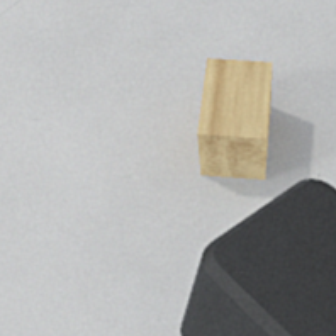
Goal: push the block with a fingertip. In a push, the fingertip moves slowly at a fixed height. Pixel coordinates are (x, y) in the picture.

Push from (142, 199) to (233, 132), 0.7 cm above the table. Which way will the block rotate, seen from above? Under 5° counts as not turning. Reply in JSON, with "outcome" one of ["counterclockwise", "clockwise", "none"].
{"outcome": "counterclockwise"}
